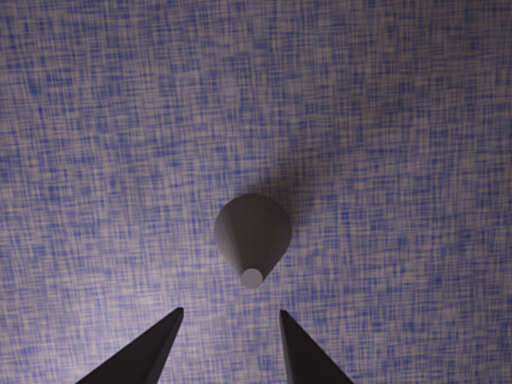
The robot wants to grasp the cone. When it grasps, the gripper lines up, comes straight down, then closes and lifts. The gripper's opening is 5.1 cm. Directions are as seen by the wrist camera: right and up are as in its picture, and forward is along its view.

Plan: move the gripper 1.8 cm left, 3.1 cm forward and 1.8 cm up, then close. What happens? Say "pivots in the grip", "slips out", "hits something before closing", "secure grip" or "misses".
hits something before closing
